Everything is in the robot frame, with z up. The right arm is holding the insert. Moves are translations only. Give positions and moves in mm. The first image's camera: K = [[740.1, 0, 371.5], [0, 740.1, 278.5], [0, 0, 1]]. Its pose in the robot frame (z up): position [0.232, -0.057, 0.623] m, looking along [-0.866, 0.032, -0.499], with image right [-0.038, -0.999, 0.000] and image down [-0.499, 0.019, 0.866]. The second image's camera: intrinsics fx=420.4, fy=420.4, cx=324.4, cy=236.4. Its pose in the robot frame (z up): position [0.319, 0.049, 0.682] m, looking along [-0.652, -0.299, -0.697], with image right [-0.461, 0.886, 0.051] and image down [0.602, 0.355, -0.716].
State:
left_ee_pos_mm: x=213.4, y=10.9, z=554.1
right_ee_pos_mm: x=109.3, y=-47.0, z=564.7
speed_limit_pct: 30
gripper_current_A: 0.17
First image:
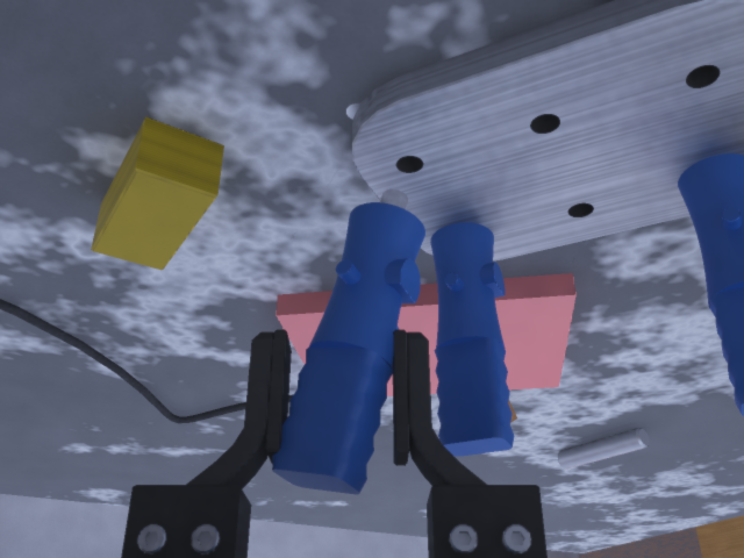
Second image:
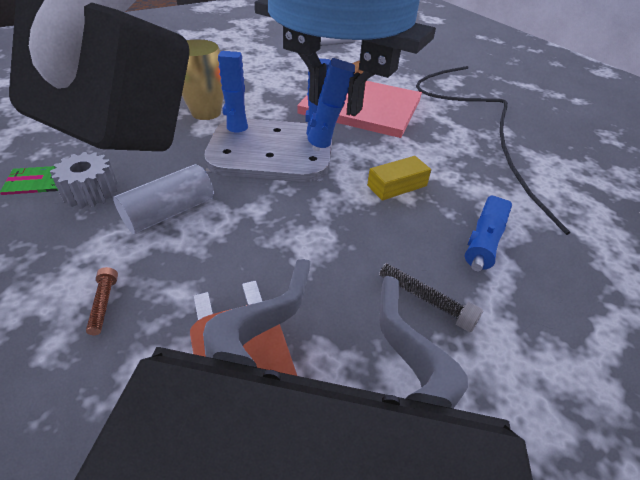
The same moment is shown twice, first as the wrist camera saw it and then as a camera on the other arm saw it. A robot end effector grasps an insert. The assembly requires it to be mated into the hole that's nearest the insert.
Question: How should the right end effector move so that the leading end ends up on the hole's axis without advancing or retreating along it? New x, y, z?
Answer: x=107.6, y=-50.2, z=564.7
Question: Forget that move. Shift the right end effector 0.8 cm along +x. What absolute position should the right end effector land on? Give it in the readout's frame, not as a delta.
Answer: x=117.3, y=-47.0, z=564.7
